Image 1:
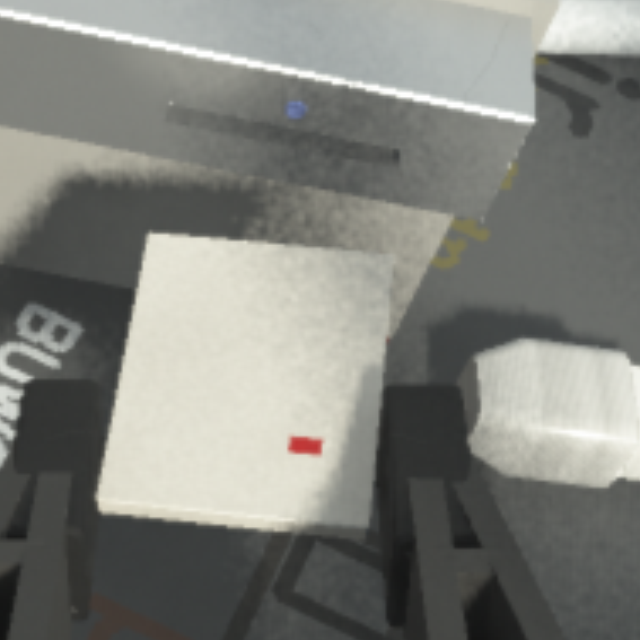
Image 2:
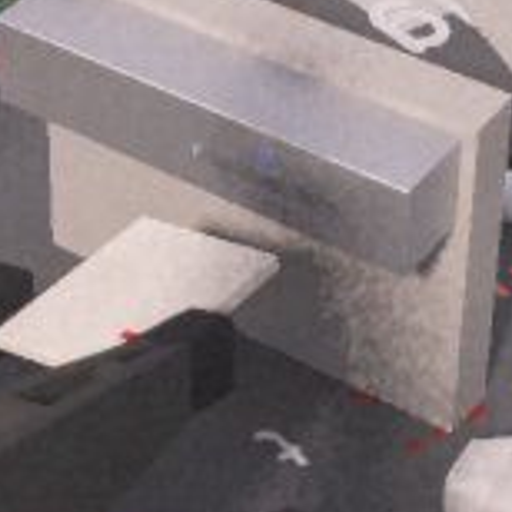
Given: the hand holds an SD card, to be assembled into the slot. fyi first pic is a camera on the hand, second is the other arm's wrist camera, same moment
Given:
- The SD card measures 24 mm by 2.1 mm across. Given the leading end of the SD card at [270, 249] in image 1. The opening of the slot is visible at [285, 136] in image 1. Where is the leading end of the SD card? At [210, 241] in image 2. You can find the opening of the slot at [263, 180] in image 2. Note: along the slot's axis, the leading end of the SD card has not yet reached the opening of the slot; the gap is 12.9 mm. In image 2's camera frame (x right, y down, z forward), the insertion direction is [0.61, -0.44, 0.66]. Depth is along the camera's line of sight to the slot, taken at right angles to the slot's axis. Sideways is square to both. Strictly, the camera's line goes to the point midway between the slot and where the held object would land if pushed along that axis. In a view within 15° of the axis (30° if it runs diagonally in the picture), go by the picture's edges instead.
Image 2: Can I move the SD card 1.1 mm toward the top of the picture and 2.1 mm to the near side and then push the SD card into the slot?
Not yet. Tilt the SD card's rear end 3° toward the bottom of the picture, pivoting on its leading end. Roll it 13° clockwise, as seen from its rear end. Then make that move, and slide it straight in.
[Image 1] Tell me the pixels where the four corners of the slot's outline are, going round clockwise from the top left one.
[169, 103], [406, 151], [398, 168], [164, 121]
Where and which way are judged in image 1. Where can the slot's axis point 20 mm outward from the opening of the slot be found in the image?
[275, 290]
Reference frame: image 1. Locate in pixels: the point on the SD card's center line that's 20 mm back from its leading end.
[246, 412]
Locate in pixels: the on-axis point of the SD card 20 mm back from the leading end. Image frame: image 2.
[117, 316]
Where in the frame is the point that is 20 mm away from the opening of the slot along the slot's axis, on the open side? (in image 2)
[182, 255]
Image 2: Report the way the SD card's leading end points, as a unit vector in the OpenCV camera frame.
[0.66, -0.42, 0.63]
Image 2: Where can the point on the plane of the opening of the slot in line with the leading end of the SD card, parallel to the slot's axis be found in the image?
[261, 193]
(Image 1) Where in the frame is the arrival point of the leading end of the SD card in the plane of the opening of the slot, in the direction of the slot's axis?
[277, 152]
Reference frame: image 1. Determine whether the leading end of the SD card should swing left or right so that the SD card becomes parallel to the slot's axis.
Left
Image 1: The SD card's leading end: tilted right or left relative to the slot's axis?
Right
